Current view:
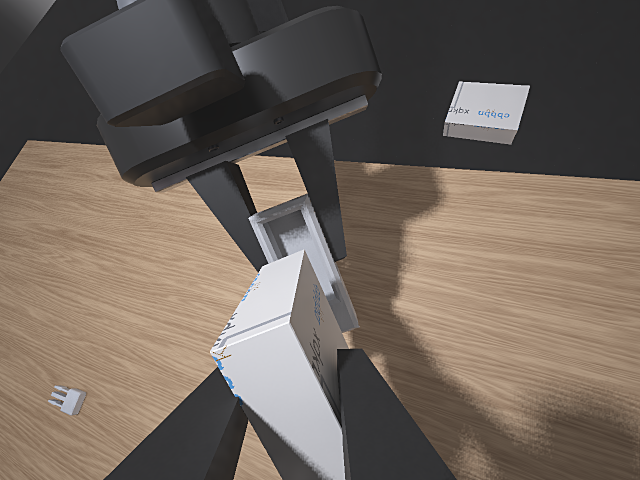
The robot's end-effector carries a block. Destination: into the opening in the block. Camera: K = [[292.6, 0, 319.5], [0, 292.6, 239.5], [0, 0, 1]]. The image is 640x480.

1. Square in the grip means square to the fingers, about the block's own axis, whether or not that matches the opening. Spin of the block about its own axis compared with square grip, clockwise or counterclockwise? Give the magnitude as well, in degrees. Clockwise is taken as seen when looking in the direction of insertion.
21.6° counterclockwise
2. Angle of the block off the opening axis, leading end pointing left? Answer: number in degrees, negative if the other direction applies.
0.0
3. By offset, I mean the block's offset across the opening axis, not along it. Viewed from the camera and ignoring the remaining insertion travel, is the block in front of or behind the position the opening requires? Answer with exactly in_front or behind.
behind
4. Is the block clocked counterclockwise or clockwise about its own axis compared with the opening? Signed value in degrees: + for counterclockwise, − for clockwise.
1.7
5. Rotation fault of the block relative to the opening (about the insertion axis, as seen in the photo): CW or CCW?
CCW
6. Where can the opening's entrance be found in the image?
(300, 263)
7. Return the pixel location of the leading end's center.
(307, 308)
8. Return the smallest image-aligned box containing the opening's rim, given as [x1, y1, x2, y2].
[261, 209, 336, 312]
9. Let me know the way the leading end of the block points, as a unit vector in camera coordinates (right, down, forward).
[0.00, -0.23, 0.97]
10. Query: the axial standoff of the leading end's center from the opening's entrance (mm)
28.3
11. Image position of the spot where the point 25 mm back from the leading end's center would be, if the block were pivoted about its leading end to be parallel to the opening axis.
(304, 339)
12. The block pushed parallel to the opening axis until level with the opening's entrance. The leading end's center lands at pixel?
(309, 284)
